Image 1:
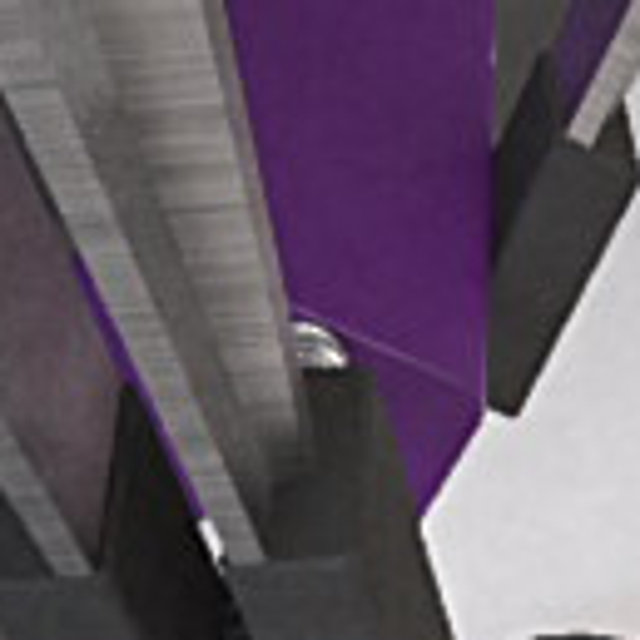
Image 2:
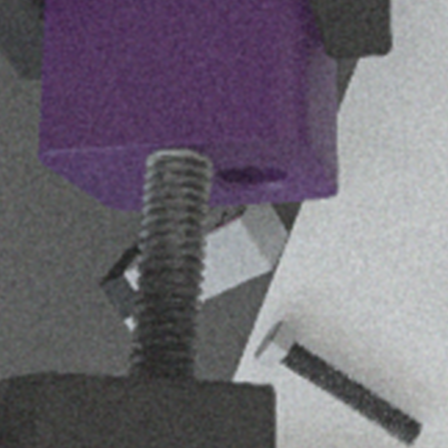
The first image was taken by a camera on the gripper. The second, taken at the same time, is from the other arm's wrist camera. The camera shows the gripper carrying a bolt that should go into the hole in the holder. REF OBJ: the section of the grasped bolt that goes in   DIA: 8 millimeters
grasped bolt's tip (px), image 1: (303, 360)
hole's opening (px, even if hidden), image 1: (326, 468)
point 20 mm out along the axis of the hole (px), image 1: (313, 639)
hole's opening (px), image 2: (252, 179)
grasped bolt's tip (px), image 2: (180, 160)
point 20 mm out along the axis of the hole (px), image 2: (252, 328)
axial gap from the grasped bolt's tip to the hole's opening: 0.5 mm
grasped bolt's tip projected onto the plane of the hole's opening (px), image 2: (180, 156)
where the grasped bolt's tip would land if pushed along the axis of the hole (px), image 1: (303, 356)
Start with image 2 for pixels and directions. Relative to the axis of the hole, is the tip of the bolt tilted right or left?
right
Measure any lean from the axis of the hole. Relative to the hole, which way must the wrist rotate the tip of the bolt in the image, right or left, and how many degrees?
Left, 3 degrees
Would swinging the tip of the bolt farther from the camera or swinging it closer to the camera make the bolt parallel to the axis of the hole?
closer
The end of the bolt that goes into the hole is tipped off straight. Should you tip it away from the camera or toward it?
toward
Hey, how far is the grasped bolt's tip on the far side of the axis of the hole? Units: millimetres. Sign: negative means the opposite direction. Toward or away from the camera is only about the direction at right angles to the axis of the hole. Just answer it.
-8.8
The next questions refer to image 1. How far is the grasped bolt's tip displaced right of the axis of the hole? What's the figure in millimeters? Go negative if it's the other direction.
-2.7
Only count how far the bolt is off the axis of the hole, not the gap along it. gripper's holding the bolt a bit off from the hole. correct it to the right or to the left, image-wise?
to the right
